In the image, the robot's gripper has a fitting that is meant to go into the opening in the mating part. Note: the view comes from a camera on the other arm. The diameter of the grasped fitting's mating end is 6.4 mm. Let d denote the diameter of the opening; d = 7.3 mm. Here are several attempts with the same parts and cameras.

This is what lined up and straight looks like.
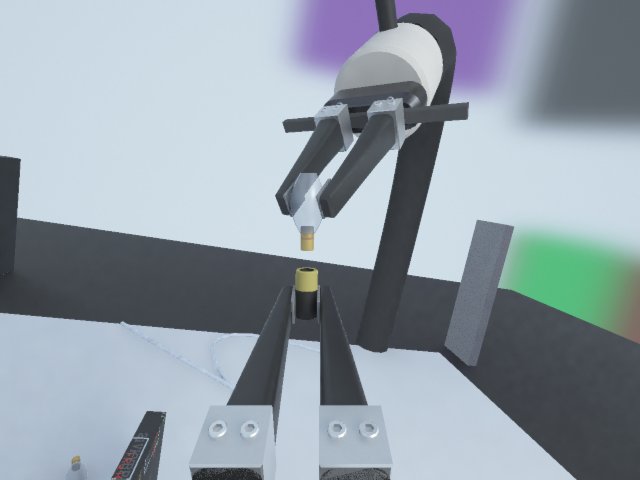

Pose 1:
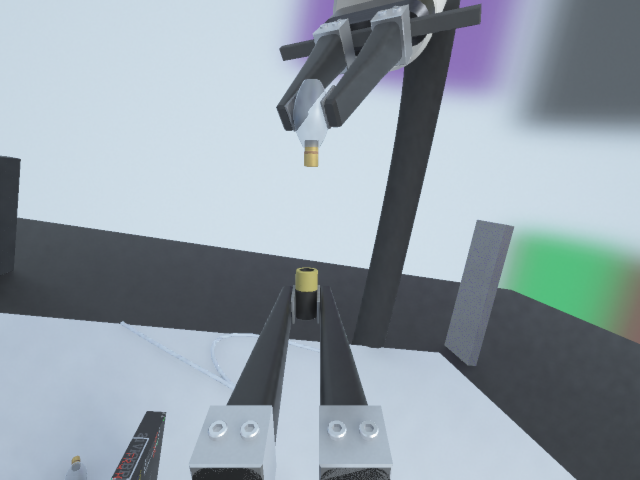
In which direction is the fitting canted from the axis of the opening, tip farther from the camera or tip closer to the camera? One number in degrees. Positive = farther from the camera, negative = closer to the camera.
+2
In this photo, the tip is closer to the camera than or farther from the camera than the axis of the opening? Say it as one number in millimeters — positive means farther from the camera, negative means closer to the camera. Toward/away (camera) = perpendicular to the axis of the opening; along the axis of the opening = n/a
-3.2
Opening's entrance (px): (306, 269)
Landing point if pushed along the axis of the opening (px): (309, 271)
